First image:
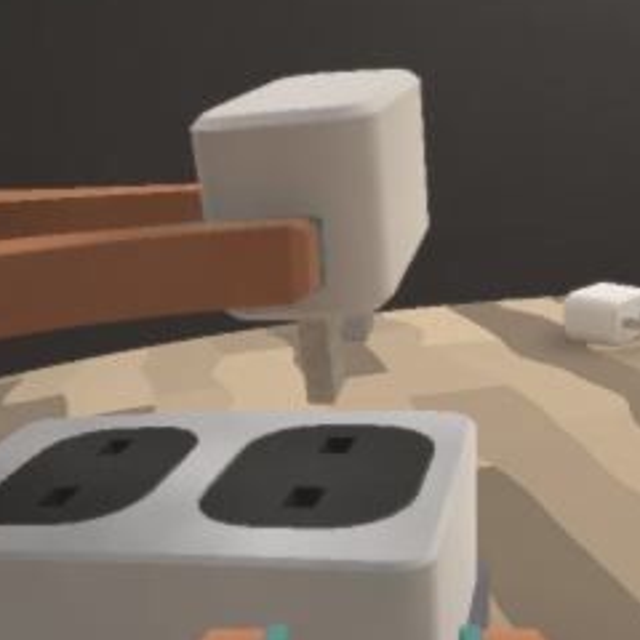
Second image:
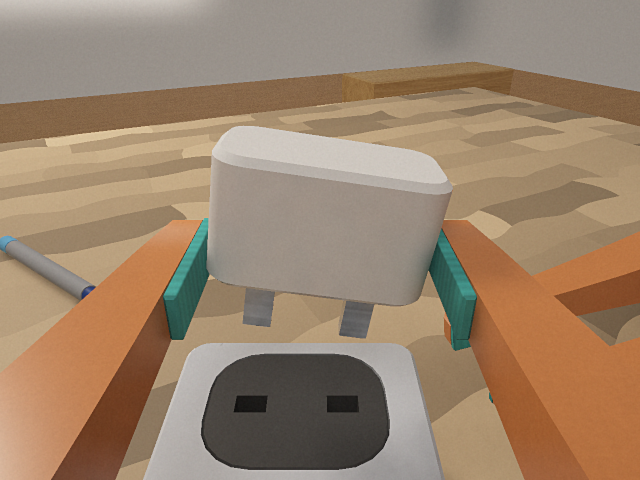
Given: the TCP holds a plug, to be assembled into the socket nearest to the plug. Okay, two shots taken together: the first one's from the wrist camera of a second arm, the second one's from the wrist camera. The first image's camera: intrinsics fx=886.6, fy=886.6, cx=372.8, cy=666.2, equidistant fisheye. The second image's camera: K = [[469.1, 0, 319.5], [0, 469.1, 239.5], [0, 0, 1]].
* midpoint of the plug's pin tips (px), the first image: (343, 363)
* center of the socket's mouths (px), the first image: (321, 469)
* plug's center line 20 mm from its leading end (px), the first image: (331, 238)
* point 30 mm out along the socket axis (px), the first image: (305, 289)
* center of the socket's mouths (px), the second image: (296, 403)
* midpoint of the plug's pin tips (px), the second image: (304, 327)
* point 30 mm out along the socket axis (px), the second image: (293, 302)
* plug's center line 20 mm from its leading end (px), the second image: (317, 252)
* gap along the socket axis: 0.0187 m
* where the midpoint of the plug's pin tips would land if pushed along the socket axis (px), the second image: (305, 386)
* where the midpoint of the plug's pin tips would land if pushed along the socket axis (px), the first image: (352, 474)
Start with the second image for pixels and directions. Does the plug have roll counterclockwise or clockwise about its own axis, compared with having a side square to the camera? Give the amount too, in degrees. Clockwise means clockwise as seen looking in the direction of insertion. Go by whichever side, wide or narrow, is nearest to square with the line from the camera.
4.6° counterclockwise
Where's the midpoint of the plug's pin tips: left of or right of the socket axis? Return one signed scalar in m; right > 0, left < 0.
+0.0023
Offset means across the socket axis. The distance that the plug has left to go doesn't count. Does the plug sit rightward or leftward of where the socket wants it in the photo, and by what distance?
Rightward, 2.3 mm
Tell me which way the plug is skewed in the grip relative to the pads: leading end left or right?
left
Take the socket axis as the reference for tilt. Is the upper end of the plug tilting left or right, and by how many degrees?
Right, 8.7 degrees
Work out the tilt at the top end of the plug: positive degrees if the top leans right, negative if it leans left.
+8.7°
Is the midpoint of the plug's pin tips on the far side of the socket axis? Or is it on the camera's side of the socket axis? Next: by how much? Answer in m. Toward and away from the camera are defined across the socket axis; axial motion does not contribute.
0.0055 m to the far side
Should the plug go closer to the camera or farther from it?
Closer
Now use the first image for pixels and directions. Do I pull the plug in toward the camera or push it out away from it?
Push it out away from the camera, 3.4 mm.
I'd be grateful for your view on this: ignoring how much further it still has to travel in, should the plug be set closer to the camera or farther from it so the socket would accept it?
farther
